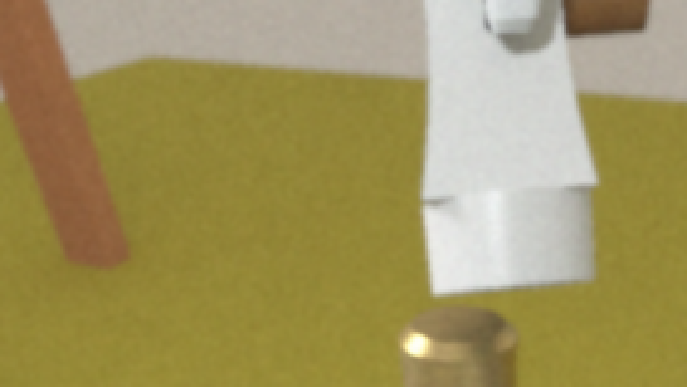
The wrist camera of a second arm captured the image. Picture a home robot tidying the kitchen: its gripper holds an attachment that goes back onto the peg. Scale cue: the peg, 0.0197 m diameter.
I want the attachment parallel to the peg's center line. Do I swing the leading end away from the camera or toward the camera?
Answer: Away

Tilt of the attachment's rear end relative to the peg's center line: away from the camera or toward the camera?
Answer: Away

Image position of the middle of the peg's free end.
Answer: (458, 323)

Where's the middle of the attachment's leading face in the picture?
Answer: (514, 288)

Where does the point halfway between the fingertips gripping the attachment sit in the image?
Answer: (487, 19)

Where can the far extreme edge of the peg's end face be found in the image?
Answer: (459, 305)

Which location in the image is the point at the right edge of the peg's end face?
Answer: (505, 323)

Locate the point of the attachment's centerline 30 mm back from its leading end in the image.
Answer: (496, 77)

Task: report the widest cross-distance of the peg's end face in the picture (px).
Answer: 95 px

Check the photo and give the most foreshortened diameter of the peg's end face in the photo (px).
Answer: 37 px

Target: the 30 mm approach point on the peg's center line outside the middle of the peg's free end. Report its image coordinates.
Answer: (450, 123)

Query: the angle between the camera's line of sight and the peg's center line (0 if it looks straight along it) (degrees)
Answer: 67°

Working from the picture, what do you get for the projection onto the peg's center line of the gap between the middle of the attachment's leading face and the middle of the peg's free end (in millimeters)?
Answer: 6.7 mm

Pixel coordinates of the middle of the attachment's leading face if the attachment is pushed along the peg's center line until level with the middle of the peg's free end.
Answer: (514, 328)

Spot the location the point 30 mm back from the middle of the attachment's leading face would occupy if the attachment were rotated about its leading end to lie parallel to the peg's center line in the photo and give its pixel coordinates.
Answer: (515, 72)

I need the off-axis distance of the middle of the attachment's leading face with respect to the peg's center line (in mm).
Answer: 9.4 mm
